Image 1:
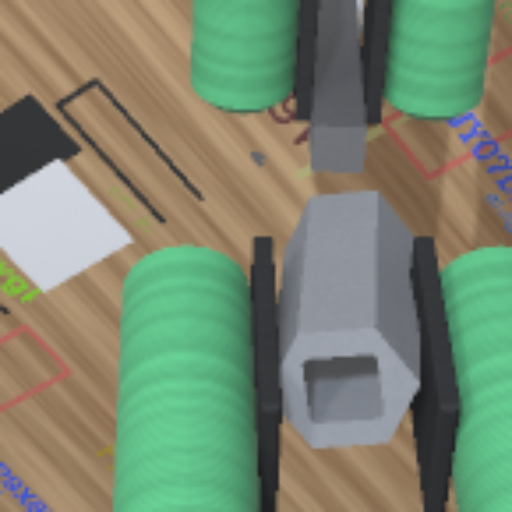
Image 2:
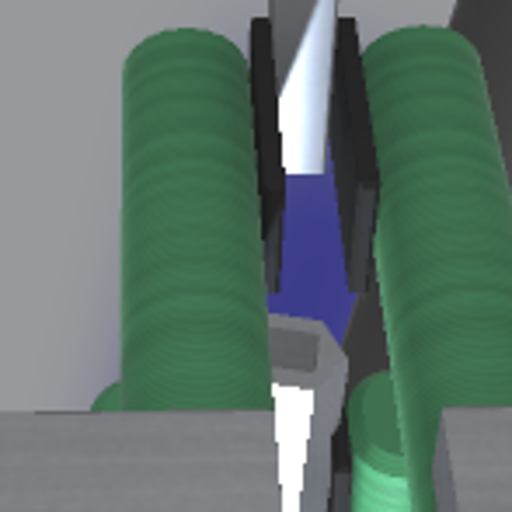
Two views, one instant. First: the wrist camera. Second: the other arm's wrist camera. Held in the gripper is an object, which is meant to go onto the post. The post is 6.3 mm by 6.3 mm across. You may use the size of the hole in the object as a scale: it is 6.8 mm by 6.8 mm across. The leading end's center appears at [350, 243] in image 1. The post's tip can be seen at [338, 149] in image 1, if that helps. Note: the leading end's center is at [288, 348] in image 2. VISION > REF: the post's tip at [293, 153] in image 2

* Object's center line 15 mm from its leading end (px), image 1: [347, 311]
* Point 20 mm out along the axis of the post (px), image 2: [285, 282]
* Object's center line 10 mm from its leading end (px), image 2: [279, 414]
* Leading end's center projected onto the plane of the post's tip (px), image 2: [298, 183]
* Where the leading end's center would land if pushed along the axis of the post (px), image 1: [342, 116]

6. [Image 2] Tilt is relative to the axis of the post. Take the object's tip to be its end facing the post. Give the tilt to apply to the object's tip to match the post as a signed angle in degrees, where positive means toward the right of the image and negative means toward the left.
-3°

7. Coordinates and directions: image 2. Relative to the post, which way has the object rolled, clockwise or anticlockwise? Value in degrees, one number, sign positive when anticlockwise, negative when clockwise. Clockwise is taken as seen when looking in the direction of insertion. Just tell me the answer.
10

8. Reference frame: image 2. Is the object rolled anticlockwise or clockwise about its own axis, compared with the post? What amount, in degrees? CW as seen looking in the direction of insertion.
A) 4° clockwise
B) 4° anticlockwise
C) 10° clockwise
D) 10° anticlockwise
D

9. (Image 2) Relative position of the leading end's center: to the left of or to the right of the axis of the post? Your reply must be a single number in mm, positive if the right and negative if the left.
0.7

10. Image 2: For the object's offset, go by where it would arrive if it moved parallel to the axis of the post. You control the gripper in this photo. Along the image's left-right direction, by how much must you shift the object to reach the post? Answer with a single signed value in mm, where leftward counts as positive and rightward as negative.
+0.7 mm

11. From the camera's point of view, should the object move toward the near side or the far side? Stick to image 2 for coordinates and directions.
Toward the far side.

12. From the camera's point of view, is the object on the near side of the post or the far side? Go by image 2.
The near side.

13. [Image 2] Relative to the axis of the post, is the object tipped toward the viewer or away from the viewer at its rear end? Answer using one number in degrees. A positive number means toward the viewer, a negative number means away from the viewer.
9

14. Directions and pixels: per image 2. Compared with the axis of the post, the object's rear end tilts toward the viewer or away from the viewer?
Toward

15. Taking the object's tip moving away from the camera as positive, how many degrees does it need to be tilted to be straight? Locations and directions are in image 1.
-9°

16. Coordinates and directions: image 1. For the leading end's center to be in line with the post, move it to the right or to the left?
Left

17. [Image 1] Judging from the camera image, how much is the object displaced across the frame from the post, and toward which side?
0.7 mm toward the right
